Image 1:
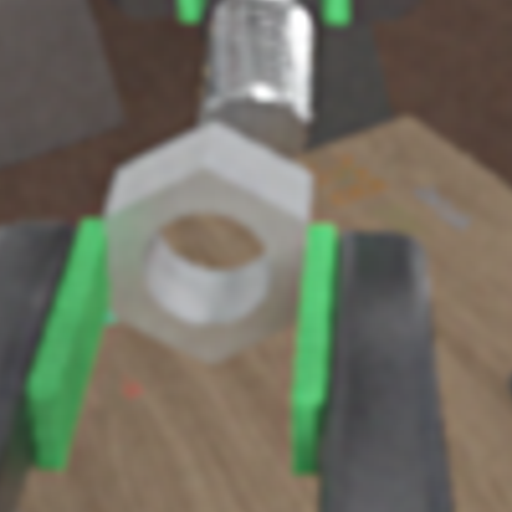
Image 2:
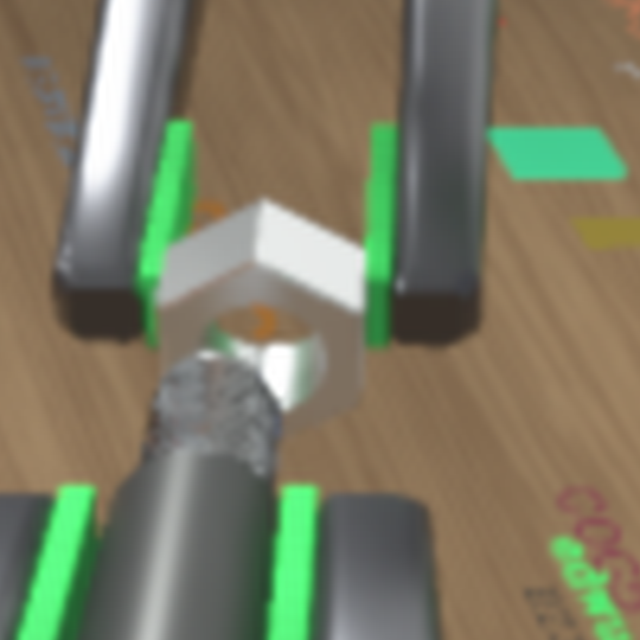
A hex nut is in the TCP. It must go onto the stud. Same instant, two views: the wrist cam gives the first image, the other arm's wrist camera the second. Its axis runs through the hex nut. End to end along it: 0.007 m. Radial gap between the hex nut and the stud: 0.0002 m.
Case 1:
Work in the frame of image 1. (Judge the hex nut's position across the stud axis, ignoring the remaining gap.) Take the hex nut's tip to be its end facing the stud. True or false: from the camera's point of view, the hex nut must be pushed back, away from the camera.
False
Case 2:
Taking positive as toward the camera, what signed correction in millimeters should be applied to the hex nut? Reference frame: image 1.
+1.0 mm
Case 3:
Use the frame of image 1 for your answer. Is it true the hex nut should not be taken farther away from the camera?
Yes
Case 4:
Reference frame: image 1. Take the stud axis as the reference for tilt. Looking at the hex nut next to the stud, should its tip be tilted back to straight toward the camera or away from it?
Its tip should be tilted back toward the camera.
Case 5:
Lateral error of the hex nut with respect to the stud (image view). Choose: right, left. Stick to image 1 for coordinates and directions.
Left
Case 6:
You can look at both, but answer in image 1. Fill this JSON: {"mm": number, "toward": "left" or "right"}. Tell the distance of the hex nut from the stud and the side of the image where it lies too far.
{"mm": 2.0, "toward": "left"}
